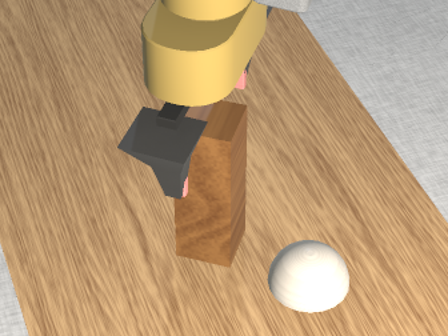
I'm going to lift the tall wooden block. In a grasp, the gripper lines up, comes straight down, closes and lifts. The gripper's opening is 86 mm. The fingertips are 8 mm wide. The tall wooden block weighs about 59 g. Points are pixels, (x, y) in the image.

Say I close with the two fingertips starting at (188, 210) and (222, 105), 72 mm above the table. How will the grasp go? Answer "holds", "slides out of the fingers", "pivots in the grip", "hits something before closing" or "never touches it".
holds
